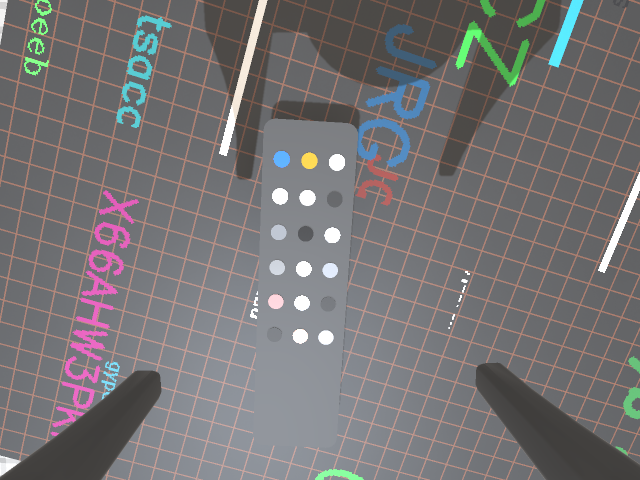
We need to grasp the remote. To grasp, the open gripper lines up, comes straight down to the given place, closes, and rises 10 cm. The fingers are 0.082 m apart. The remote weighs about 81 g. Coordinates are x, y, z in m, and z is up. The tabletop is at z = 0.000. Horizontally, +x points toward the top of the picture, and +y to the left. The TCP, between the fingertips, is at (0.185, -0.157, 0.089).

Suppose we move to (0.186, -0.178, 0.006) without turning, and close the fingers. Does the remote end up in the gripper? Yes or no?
No

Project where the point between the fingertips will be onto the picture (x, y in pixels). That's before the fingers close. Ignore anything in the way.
(361, 287)
